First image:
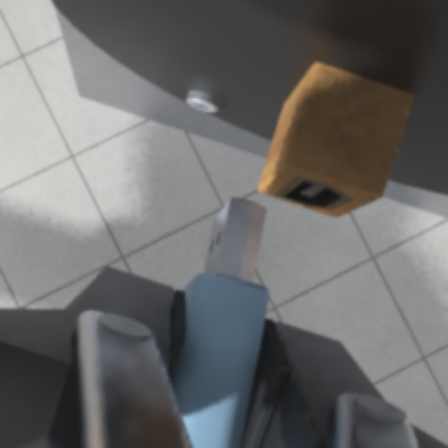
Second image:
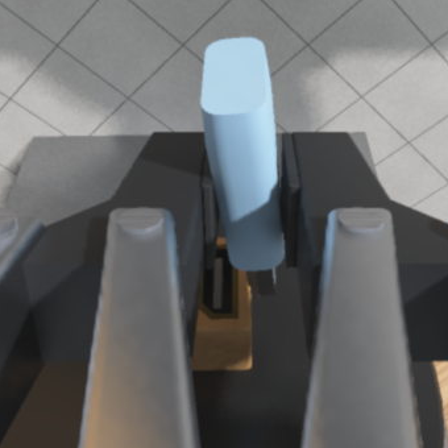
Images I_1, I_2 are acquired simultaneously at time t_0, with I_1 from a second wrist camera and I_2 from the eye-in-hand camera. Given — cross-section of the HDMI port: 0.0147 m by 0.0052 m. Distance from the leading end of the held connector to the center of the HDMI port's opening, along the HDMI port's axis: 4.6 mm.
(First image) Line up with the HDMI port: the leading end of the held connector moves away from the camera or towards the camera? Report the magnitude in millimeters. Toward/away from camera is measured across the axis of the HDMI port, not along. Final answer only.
Away, 0.9 mm
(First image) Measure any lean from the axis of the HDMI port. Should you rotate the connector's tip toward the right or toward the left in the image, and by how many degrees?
Toward the right, 6.3°
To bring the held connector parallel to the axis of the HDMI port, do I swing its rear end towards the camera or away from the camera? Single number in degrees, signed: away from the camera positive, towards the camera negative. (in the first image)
4.0
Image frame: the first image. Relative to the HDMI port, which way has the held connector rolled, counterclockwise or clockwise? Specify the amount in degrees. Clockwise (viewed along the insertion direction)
Clockwise, 1.3 degrees
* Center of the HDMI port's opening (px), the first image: (313, 195)
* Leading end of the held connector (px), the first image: (240, 211)
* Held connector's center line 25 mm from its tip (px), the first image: (198, 423)
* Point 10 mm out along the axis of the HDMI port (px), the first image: (288, 275)
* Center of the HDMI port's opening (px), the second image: (217, 279)
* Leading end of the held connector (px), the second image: (261, 261)
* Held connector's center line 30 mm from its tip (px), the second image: (242, 130)
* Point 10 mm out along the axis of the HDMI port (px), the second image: (215, 240)
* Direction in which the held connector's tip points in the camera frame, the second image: [0.10, 0.68, 0.72]
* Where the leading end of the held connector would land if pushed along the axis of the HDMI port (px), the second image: (261, 279)
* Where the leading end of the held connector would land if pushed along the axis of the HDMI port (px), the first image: (252, 175)
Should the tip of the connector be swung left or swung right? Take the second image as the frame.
It should be swung left.
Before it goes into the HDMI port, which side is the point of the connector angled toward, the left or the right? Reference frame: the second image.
It's angled toward the right.
